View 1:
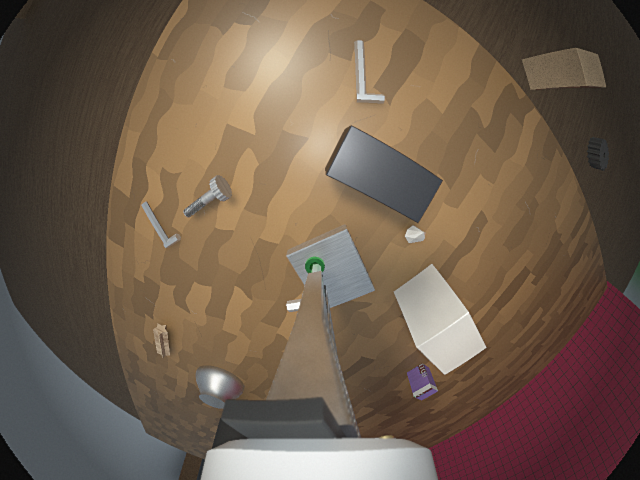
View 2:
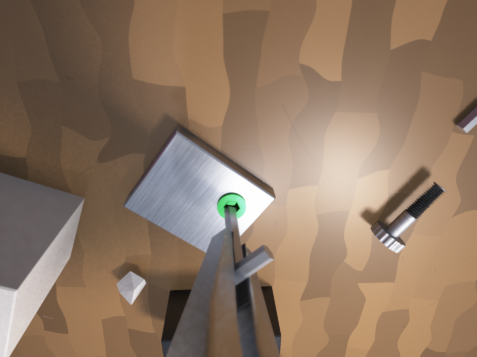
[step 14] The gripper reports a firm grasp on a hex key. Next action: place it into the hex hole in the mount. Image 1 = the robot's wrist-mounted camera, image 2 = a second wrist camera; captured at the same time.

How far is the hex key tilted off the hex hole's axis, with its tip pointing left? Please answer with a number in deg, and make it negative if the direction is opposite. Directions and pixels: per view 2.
2
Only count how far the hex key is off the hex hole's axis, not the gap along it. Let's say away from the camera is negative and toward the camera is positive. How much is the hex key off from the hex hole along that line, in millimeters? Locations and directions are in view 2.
-1.1 mm
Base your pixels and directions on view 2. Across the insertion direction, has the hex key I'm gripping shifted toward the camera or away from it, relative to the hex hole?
It has shifted away from the camera.
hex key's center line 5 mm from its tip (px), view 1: (316, 270)
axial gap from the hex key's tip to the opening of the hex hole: 1.6 mm
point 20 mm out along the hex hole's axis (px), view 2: (233, 230)
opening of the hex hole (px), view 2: (231, 207)
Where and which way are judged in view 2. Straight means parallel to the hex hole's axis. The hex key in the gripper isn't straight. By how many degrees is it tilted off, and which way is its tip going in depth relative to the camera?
2°, tip toward the camera
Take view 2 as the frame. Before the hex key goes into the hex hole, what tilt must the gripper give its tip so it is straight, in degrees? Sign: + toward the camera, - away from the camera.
-2°
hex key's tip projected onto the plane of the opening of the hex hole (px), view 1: (316, 266)
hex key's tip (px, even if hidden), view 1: (316, 267)
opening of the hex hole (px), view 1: (314, 267)
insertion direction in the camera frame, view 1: [0.01, -0.39, 0.92]
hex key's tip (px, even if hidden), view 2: (230, 211)
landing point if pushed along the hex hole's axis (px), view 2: (230, 209)
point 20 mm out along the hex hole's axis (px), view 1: (314, 282)
